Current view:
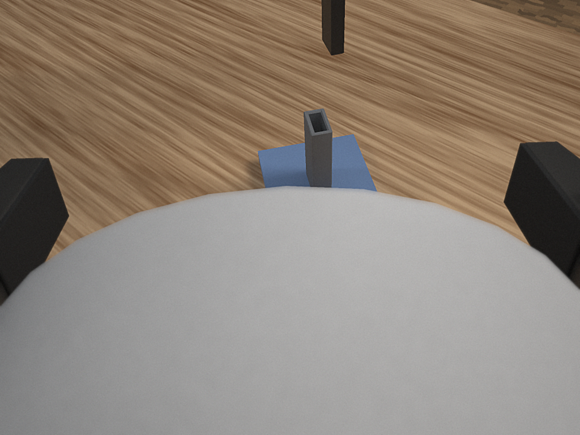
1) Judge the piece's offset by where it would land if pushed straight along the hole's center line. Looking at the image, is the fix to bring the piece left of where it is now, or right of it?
The fix is to bring it left.
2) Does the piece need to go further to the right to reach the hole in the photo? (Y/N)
N
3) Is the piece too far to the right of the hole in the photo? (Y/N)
Y
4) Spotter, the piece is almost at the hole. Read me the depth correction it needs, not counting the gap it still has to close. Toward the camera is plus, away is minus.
+1.4 mm
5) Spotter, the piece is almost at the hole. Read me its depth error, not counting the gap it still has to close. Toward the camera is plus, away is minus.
-1.4 mm
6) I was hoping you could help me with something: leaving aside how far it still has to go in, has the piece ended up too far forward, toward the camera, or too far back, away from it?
back
